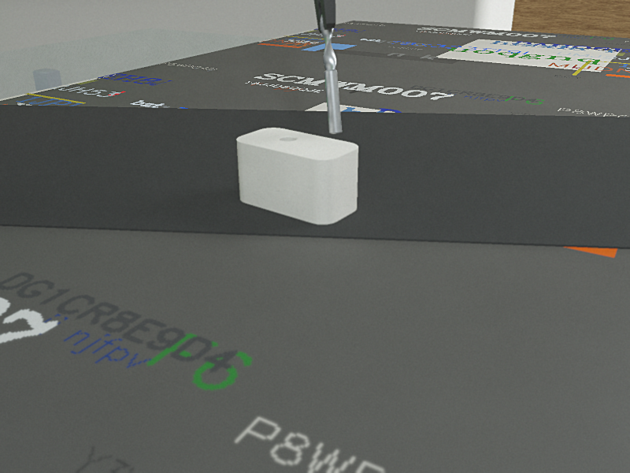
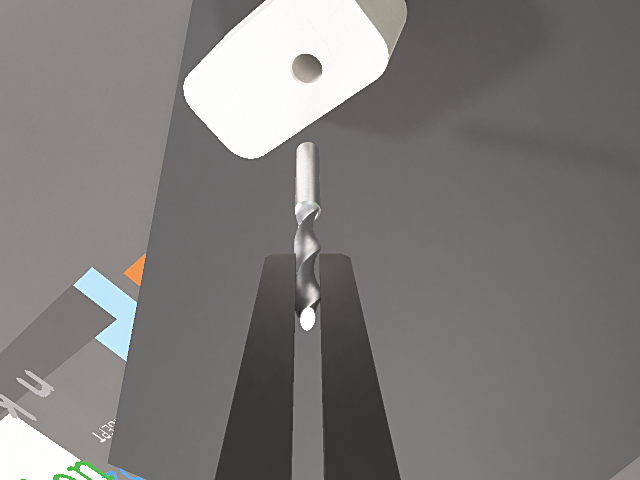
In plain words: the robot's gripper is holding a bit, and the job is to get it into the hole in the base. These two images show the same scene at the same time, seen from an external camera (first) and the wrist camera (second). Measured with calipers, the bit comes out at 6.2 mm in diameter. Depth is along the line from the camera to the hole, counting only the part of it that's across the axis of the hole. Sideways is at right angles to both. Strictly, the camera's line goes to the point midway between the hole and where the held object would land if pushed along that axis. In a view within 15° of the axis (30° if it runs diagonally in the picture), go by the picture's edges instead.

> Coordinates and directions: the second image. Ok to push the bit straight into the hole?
Not yet. Swing the bit's back end 12.8° left and 8.7° to the far side, pivoting on its leading end. Move the bit 10.9 mm left and 20.7 mm to the near side. Then push it straight in.
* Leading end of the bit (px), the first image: (335, 133)
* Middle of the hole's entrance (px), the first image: (287, 138)
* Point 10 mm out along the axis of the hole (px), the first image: (287, 117)
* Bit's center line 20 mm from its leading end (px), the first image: (332, 91)
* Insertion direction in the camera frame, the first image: [0.00, 0.90, 0.43]
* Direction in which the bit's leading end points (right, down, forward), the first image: [0.09, 0.98, 0.18]
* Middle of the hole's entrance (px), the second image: (306, 69)
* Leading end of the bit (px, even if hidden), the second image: (307, 150)
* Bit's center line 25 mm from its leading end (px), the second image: (307, 201)
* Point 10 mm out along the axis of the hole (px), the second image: (295, 86)
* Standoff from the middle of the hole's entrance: 0.8 mm
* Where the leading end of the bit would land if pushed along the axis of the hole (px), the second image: (308, 149)
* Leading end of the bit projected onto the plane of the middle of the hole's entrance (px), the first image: (335, 135)
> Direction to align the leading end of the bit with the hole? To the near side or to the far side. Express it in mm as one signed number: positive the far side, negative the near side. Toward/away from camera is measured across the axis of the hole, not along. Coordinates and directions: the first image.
-5.2
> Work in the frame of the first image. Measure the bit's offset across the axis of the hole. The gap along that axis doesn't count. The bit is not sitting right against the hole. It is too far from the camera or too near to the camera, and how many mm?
Too far from the camera, by 5.2 mm.
